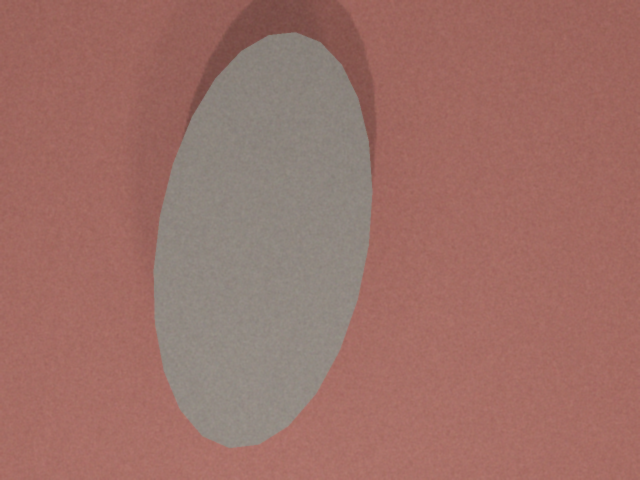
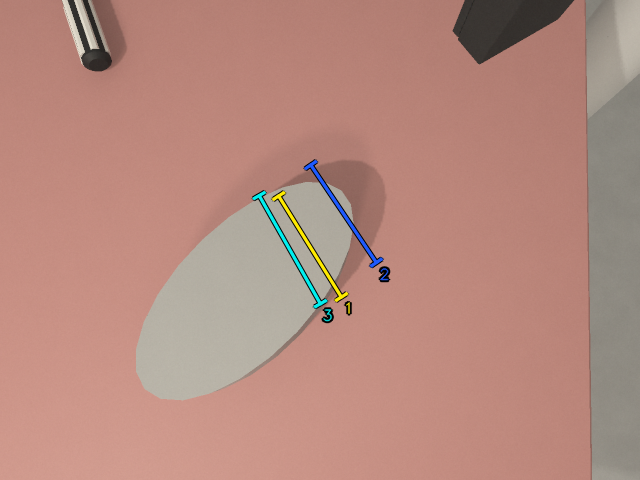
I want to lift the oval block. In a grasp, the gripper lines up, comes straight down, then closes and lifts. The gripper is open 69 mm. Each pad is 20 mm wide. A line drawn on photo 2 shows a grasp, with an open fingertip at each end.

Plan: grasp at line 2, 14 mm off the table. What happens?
It slips out as the fingers close.
